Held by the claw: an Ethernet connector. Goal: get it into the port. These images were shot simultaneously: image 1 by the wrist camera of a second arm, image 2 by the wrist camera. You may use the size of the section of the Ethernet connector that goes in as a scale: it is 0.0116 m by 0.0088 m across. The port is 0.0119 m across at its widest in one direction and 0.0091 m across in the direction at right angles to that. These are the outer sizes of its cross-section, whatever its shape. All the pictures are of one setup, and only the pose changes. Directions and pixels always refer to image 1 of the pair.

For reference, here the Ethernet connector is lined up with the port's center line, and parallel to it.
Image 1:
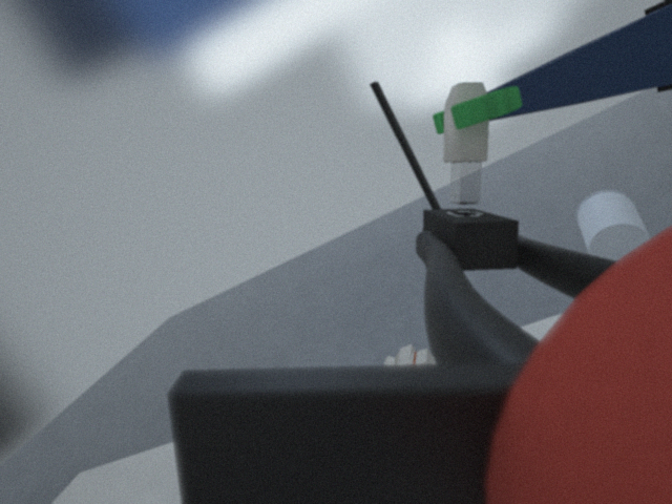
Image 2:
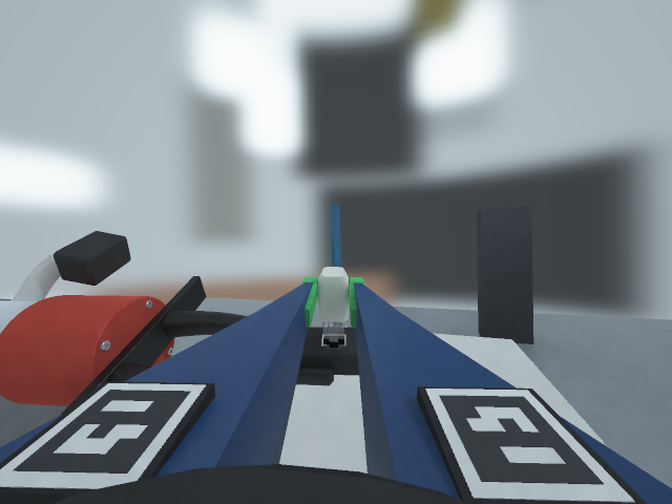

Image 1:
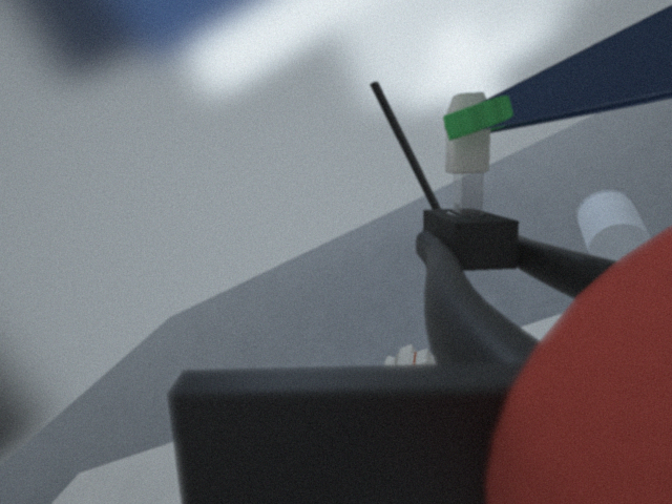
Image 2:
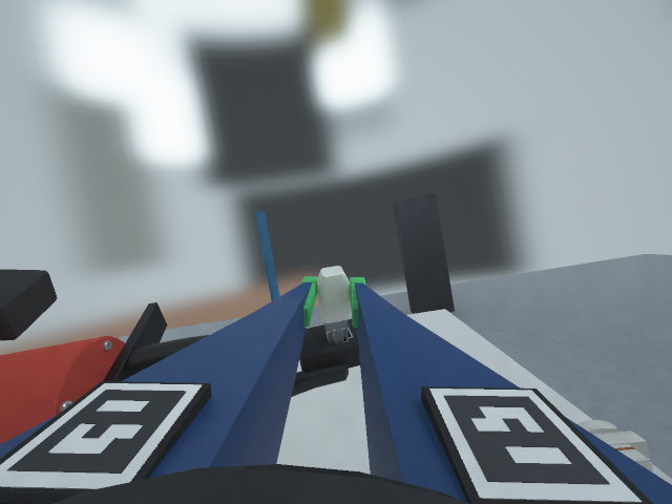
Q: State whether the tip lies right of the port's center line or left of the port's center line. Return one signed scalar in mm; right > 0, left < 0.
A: 0.9

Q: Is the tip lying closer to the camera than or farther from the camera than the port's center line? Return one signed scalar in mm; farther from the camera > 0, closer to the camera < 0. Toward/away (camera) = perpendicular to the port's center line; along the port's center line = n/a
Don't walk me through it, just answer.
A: -1.3

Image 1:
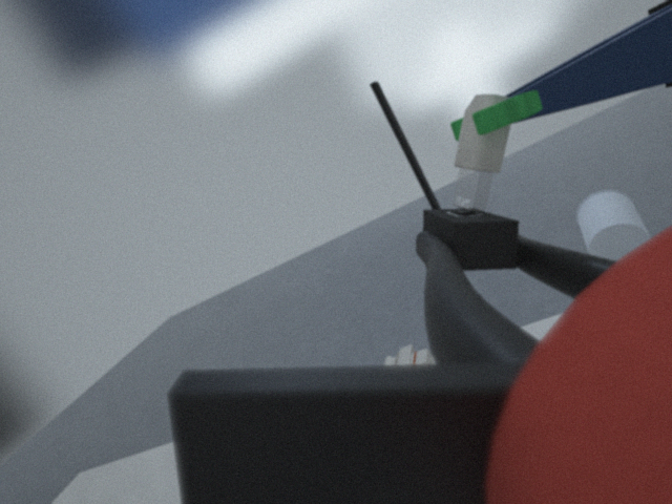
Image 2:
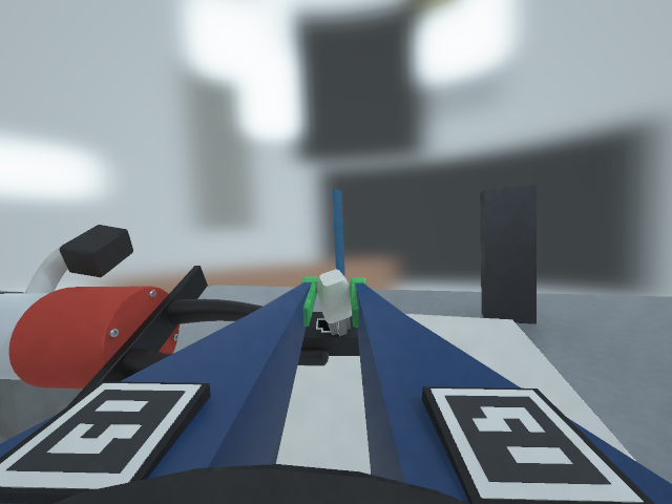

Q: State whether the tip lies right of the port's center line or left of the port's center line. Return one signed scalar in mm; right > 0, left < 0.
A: 1.8

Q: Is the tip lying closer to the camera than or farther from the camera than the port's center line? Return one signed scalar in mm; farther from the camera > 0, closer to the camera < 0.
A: 8.2

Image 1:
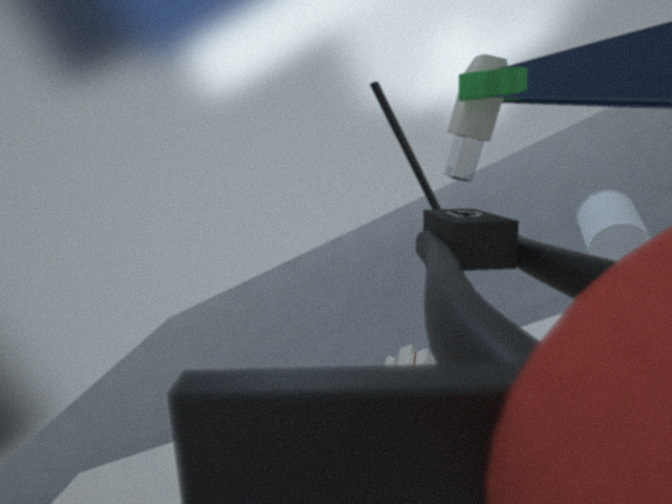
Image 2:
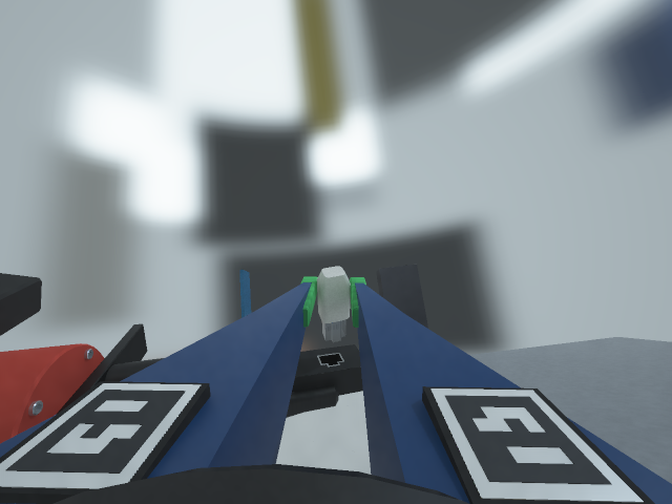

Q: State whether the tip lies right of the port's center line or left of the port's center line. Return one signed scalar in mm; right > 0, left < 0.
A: -2.9

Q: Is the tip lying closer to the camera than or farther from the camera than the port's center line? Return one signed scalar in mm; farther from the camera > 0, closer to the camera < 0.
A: 1.1
